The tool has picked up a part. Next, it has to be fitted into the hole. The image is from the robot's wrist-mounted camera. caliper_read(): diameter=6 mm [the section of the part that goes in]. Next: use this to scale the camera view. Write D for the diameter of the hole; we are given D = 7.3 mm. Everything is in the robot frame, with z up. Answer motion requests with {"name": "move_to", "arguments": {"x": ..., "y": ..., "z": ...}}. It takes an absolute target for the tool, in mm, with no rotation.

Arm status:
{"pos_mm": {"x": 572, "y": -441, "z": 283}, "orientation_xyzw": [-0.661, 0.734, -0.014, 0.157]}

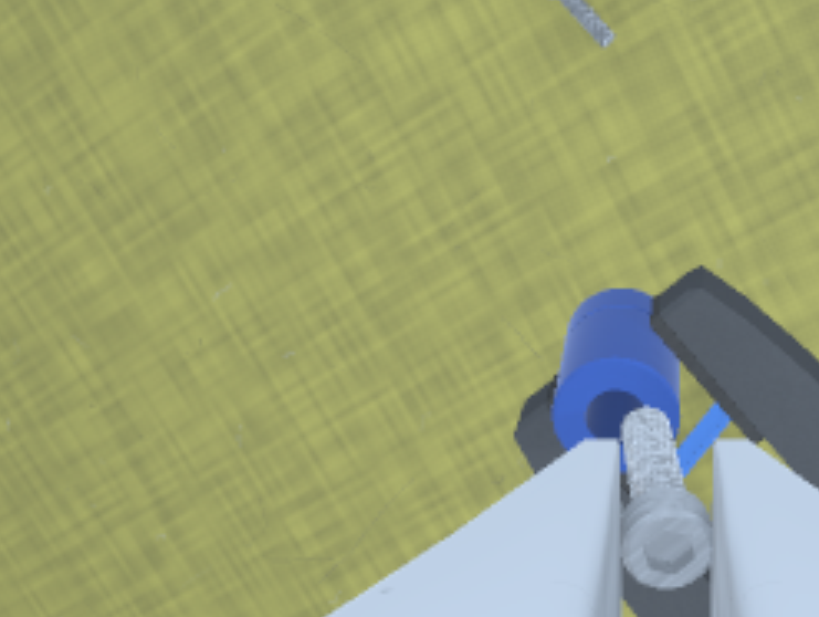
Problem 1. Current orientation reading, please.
[-0.661, 0.734, -0.014, 0.157]
